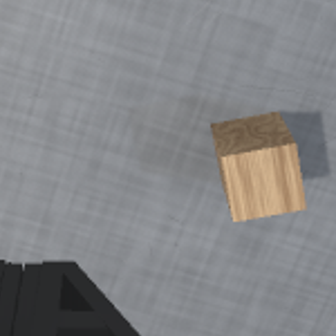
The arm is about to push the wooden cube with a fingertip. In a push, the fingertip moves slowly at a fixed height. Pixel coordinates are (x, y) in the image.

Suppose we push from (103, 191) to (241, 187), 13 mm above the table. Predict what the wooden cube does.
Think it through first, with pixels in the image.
In the image, it goes mostly right.
The center of mass is at (256, 165).
The push's line passes below the center of mass.
Pushing right, below the center of mass, turns it counterclockwise.
Answer: It slides, and turns counterclockwise by about 40° (seen from above).
